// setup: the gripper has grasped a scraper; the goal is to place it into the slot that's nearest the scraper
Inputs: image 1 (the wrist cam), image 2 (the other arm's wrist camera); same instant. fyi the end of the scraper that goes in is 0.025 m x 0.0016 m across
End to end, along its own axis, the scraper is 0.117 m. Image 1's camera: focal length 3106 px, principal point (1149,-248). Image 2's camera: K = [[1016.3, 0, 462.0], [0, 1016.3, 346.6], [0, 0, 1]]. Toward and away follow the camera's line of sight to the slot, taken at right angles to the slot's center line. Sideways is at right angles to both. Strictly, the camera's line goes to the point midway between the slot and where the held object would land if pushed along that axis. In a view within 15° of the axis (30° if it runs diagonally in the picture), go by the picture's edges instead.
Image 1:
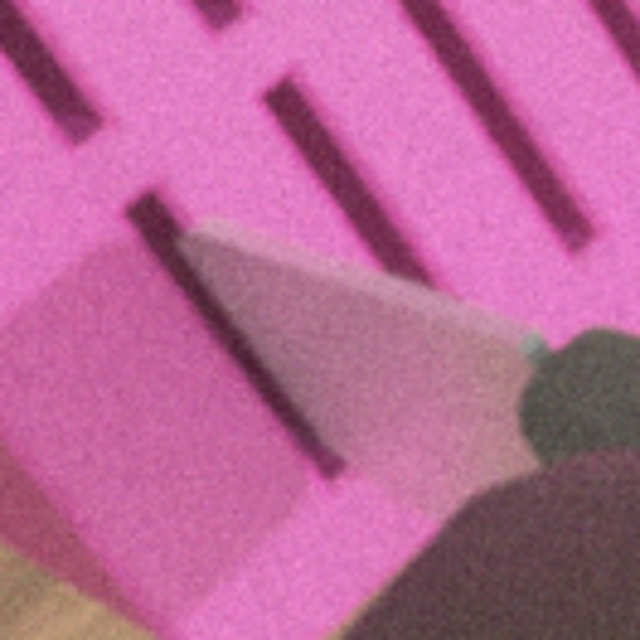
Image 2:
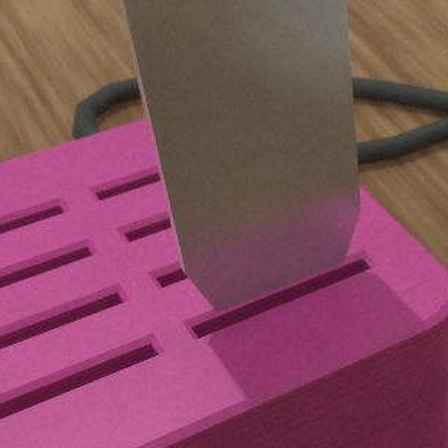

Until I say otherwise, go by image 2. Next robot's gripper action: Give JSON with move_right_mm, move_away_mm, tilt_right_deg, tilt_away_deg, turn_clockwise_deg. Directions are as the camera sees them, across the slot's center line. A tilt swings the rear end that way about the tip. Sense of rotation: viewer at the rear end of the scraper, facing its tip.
{"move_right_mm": 0.1, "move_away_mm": -0.2, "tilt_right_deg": 0, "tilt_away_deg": 0, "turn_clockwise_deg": 0}
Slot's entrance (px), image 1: (246,341)
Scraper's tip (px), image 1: (256,341)
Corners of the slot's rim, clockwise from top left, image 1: (125,213), (156,187), (360,462), (332,488)
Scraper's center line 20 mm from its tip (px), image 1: (386,394)
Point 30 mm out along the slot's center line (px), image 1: (446,423)
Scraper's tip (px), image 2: (281,284)
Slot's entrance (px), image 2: (283,292)
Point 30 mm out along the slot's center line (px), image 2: (254,95)
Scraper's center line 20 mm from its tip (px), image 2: (262,159)
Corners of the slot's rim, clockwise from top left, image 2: (189,323), (361,254), (371,264), (197,334)
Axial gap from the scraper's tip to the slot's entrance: 1.2 mm
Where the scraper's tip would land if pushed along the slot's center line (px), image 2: (282,291)
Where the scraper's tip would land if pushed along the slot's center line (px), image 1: (248,338)
